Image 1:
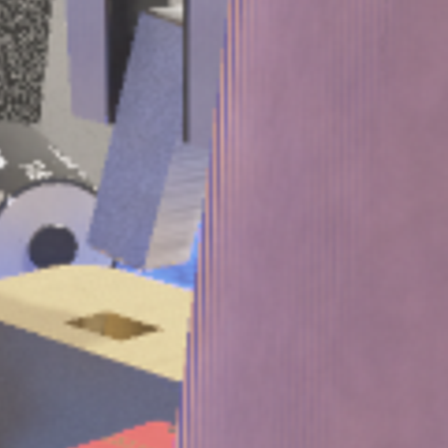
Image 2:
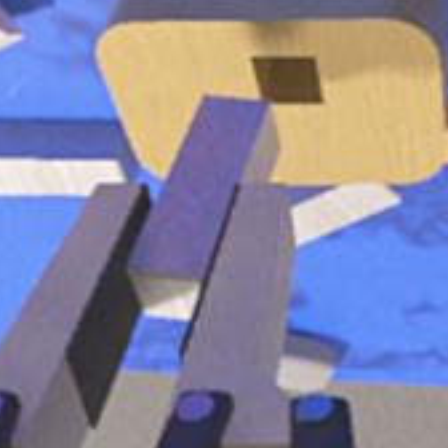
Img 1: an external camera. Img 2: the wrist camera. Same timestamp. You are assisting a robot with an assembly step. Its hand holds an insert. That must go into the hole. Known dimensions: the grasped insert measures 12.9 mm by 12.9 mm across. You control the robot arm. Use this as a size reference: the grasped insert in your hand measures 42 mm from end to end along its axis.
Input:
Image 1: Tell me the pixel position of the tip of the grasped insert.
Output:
[136, 255]
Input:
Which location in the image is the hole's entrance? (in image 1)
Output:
[113, 325]
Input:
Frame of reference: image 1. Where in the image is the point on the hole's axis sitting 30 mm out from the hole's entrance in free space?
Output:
[135, 160]
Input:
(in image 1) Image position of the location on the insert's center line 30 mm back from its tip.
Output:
[178, 86]
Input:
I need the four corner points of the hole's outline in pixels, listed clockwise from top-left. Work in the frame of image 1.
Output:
[62, 322], [106, 310], [164, 329], [120, 341]
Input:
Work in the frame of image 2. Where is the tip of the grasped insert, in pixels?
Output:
[244, 119]
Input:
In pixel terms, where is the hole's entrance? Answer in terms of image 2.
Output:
[288, 81]
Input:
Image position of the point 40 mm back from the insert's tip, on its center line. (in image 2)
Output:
[175, 290]
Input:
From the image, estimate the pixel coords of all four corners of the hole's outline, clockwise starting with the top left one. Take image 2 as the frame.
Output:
[249, 56], [315, 56], [324, 104], [262, 104]
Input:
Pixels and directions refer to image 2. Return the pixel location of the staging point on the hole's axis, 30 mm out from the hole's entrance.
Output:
[266, 192]
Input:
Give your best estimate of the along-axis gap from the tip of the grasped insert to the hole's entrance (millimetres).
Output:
15 mm
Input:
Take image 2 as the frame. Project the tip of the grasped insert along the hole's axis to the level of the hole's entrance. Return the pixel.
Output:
[256, 66]
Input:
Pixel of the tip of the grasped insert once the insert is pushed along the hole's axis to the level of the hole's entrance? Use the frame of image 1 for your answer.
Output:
[125, 337]
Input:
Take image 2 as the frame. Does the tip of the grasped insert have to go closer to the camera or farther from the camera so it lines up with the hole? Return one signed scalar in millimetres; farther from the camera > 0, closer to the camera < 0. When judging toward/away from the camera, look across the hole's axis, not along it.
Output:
2
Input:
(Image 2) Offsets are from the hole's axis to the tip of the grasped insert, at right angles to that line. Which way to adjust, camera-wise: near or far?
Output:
Far.
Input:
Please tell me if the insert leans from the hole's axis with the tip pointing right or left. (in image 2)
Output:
right
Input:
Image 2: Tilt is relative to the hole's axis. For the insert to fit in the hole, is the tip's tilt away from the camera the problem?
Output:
No
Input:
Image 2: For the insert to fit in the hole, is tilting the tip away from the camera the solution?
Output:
Yes
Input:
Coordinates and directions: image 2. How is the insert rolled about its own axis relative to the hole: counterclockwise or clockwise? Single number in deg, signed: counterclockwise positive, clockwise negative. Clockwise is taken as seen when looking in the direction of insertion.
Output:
-1.4
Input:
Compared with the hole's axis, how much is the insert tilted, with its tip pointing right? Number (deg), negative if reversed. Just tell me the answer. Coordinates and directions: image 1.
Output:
-6.1
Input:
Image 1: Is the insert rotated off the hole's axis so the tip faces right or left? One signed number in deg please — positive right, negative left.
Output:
-6.1
